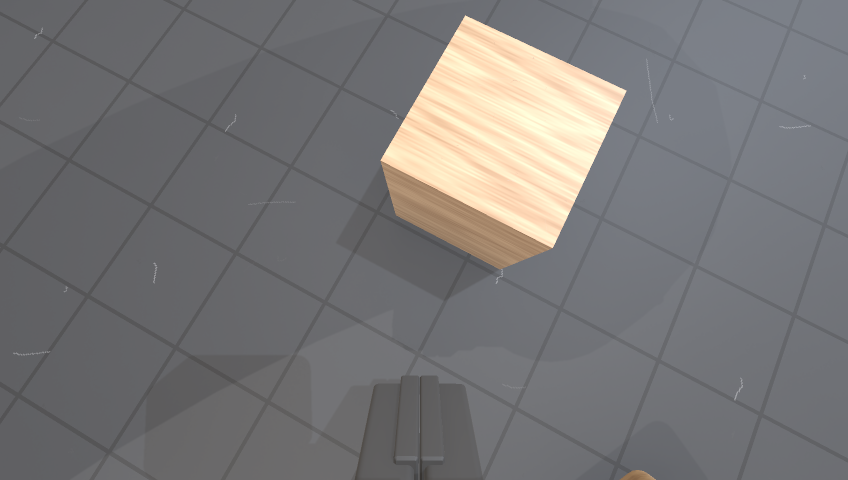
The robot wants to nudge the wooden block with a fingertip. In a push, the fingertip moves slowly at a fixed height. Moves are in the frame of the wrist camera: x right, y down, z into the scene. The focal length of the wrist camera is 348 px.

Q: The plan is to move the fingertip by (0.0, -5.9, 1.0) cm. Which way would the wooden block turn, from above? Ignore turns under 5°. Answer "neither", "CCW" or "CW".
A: CW

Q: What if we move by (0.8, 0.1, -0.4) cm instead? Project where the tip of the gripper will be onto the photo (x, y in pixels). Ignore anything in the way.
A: (449, 408)

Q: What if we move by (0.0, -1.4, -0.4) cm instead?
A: (419, 350)
